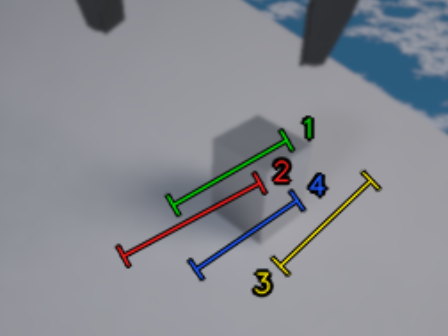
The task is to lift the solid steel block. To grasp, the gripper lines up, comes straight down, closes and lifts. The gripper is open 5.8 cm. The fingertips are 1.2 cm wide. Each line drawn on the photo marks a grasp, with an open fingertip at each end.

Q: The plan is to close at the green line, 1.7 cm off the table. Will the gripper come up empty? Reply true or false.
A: false
